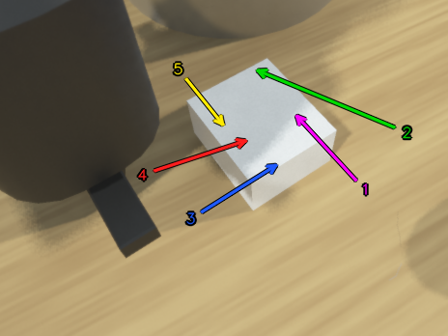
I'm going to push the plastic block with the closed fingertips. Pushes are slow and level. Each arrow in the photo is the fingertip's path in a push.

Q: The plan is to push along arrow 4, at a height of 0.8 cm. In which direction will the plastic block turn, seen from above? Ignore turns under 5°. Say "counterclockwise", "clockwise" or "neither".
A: neither
